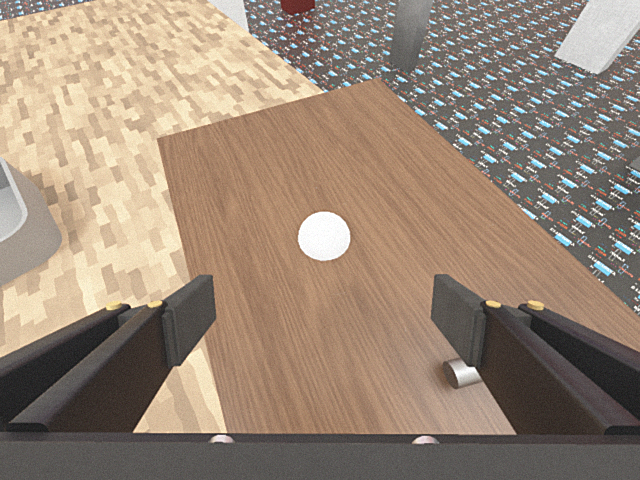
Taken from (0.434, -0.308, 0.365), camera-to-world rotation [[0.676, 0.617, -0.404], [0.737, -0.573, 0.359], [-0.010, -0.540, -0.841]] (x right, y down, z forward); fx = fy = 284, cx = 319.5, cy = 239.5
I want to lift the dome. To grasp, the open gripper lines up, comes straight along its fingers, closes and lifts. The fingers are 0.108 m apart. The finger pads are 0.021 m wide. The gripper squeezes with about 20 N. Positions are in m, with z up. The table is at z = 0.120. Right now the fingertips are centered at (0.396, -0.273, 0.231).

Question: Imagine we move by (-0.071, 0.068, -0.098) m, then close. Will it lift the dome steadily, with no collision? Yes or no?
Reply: No

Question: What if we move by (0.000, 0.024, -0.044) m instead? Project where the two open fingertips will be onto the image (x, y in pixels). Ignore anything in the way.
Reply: (267, 298) and (431, 298)

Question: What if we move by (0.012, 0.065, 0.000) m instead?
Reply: (326, 238) and (519, 237)

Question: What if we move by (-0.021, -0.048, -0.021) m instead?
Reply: (126, 342) and (330, 342)

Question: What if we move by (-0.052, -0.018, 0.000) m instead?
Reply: (137, 252) and (334, 252)
